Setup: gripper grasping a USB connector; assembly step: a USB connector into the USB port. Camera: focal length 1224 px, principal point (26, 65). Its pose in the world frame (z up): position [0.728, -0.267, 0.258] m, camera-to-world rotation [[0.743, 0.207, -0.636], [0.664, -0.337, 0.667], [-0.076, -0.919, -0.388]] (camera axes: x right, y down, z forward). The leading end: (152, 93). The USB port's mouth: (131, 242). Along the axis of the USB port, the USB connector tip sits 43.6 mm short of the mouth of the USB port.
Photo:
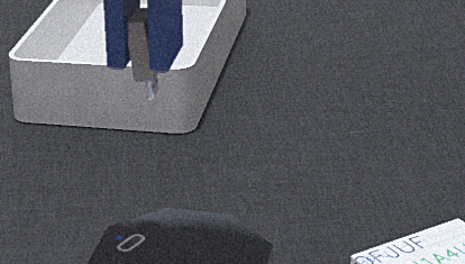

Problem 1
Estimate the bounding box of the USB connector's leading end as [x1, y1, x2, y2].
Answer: [146, 87, 159, 100]
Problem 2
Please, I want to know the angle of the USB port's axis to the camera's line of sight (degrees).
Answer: 59°
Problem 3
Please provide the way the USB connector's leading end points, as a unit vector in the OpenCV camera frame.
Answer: [0.19, 0.90, 0.40]
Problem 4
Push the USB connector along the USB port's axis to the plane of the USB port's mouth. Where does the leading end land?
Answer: (157, 223)
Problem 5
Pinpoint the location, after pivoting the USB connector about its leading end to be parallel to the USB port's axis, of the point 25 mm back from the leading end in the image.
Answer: (149, 13)
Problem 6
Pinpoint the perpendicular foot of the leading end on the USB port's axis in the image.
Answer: (124, 110)
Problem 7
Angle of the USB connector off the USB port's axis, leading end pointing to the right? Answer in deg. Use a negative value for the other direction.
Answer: +6
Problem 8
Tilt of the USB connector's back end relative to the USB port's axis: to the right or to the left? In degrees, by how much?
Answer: left, 6°
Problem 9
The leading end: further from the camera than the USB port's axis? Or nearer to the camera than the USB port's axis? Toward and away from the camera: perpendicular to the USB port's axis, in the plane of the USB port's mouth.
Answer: further
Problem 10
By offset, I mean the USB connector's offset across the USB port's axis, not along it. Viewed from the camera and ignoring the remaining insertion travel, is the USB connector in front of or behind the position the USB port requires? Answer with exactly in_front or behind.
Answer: behind
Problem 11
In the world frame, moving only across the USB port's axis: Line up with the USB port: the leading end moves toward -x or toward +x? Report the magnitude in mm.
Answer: +x, 0.1 mm
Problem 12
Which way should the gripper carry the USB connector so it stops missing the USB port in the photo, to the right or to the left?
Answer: It should carry it to the left.
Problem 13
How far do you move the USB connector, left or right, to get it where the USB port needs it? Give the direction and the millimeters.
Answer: 8.3 mm left
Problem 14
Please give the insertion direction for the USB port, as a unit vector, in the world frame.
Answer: [0.00, 0.00, -1.00]
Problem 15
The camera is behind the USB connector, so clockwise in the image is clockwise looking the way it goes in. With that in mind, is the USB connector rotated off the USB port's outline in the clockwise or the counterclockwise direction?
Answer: It's rotated off in the counterclockwise direction.
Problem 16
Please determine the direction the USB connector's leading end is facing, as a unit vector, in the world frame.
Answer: [0.07, 0.09, -0.99]
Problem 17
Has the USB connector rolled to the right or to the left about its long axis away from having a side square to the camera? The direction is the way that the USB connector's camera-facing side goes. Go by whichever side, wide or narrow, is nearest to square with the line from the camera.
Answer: left
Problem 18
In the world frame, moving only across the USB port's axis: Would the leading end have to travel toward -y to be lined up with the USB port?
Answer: yes
